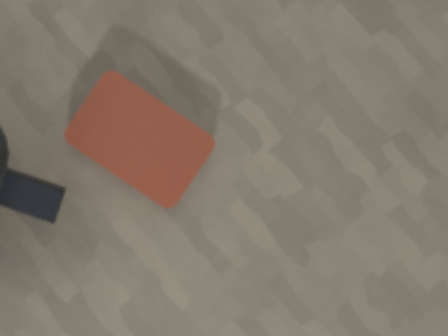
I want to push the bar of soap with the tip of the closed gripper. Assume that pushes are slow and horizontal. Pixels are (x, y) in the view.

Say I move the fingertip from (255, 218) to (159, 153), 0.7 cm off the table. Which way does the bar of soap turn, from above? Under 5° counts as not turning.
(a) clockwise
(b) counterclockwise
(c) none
c
